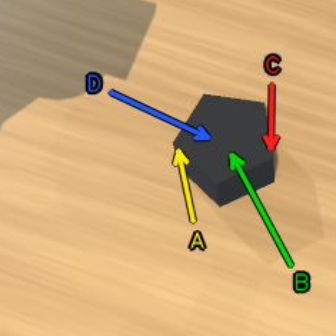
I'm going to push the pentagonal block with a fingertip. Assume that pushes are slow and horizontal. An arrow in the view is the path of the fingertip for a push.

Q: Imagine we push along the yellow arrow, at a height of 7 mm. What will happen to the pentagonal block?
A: It slides, and turns clockwise by about 35° (seen from above).
